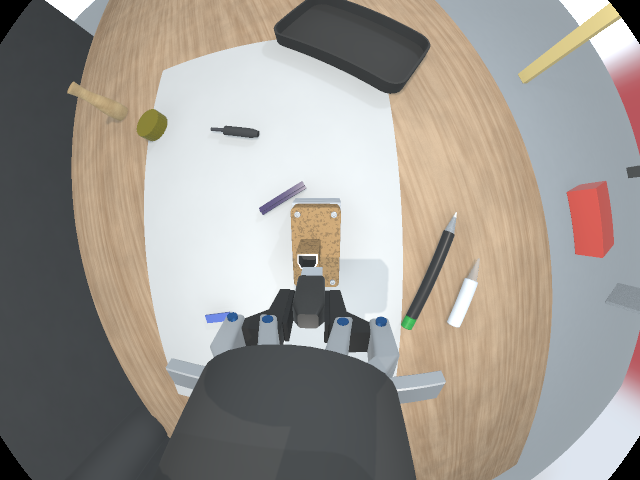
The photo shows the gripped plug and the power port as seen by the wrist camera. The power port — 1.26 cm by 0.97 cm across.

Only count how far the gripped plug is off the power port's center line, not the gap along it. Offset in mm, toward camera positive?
3 mm
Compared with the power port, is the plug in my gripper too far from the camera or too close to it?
It's too close to the camera.
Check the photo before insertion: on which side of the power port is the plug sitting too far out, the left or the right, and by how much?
The right, 4 mm
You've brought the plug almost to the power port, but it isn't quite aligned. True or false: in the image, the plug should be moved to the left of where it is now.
True
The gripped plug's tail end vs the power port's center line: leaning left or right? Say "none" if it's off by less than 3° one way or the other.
none
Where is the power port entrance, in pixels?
(307, 261)
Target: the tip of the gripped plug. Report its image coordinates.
(312, 273)
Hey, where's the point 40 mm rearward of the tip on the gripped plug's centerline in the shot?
(308, 313)
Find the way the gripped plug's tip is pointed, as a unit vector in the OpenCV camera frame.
[0.02, -0.34, 0.94]
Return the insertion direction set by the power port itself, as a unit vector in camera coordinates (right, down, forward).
[0.03, -0.34, 0.94]
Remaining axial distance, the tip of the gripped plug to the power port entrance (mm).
22 mm
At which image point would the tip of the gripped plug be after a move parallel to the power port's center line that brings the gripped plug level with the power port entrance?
(314, 258)
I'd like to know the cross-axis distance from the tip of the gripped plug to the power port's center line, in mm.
5 mm
